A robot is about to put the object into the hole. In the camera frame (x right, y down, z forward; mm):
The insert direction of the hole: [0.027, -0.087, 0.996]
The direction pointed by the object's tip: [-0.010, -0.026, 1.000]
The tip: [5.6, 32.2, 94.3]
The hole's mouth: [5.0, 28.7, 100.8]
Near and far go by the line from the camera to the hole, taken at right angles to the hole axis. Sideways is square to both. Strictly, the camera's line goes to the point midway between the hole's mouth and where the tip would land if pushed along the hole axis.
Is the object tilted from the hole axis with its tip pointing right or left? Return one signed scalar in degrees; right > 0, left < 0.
-2
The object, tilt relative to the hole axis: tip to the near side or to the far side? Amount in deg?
Far side, 3°
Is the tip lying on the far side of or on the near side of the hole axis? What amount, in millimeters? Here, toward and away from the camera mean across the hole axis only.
Far side, 3.0 mm
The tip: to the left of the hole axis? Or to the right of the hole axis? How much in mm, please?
Right, 0.6 mm
